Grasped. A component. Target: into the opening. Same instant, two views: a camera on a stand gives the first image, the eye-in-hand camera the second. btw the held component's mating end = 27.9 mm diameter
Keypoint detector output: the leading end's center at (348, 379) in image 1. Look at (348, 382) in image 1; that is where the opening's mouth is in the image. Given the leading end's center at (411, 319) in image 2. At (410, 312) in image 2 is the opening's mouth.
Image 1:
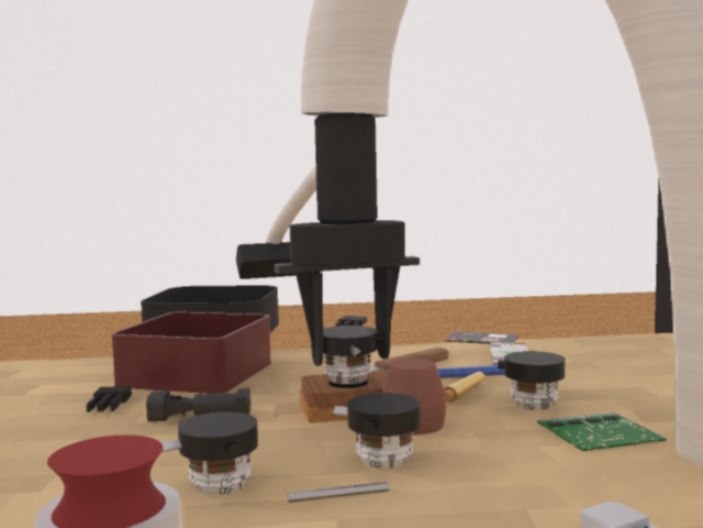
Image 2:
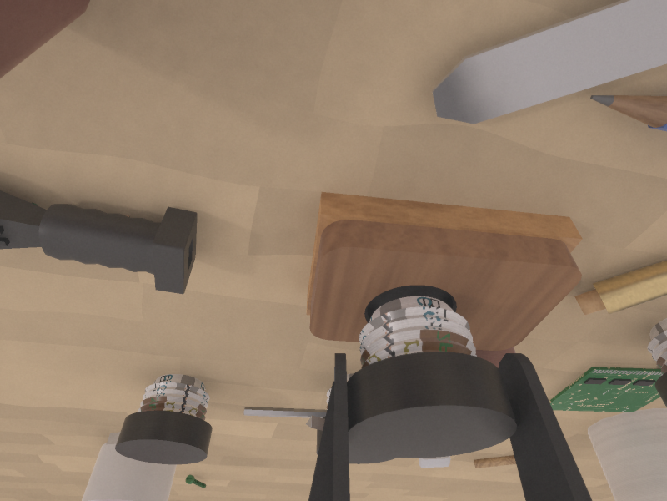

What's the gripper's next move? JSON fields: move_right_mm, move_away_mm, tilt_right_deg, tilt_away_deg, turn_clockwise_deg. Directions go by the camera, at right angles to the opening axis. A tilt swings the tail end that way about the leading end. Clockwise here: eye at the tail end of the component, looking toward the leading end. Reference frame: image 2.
{"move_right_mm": 0.1, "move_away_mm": 0.1, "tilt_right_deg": 0, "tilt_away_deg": 0, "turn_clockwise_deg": 0}
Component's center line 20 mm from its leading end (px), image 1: (347, 352)
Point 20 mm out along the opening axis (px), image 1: (347, 356)
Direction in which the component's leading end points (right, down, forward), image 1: [0.02, 0.99, 0.12]
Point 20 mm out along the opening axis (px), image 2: (418, 369)
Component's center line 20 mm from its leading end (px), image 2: (420, 378)
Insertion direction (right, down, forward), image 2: [0.00, -0.74, 0.67]
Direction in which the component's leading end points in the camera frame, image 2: [0.00, -0.75, 0.66]
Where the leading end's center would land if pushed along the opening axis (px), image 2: (409, 312)
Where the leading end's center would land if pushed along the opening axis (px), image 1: (348, 382)
